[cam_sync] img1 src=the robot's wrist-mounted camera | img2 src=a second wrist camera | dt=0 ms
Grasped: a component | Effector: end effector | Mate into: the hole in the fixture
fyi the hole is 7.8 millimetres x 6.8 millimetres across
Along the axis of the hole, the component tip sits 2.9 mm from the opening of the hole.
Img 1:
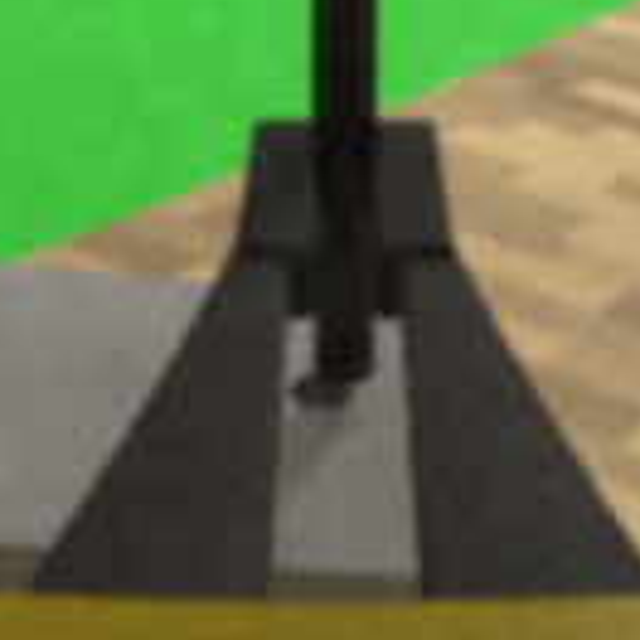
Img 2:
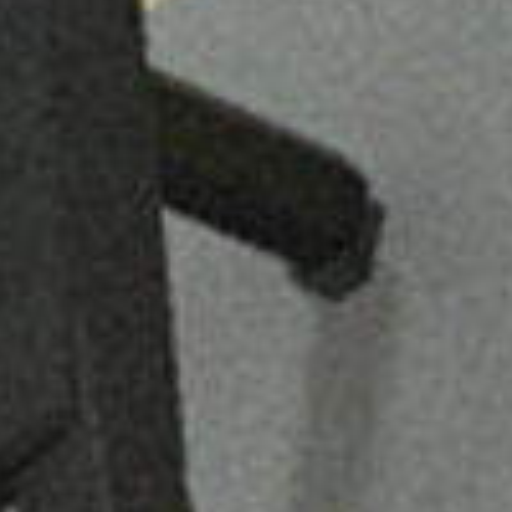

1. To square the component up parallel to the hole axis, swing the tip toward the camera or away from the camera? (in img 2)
Away
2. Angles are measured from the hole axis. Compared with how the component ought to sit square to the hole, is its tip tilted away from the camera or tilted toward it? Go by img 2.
Toward it
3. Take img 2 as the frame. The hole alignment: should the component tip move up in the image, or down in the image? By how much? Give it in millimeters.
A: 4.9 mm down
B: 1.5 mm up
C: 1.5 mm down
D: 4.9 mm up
C
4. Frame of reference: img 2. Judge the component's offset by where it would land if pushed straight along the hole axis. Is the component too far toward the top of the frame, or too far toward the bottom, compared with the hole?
Too far toward the top
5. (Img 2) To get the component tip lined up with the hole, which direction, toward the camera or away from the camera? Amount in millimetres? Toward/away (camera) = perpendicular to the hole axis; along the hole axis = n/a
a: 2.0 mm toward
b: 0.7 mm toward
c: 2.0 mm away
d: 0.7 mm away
c
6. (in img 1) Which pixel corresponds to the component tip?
[344, 373]
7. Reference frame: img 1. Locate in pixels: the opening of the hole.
[320, 391]
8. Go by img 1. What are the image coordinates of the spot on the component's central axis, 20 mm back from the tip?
[344, 208]
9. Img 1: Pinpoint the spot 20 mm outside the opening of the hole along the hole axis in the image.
[332, 233]
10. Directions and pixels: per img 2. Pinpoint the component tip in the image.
[329, 214]
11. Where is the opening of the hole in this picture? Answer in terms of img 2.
[332, 246]
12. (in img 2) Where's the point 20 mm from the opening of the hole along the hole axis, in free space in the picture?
[62, 121]
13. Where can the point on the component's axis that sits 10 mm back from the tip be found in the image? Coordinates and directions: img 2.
[186, 149]
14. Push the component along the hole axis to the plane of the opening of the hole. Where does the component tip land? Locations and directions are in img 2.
[365, 231]
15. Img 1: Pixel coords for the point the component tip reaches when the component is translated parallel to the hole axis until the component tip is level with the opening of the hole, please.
[342, 394]
